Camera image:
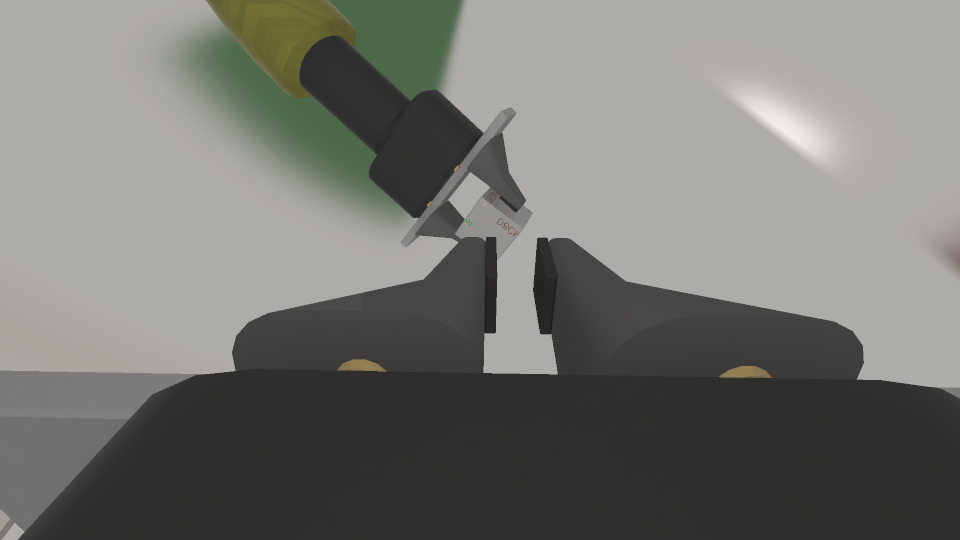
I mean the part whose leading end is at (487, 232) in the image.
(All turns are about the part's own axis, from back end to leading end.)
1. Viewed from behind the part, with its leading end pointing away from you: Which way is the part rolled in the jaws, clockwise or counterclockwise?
clockwise
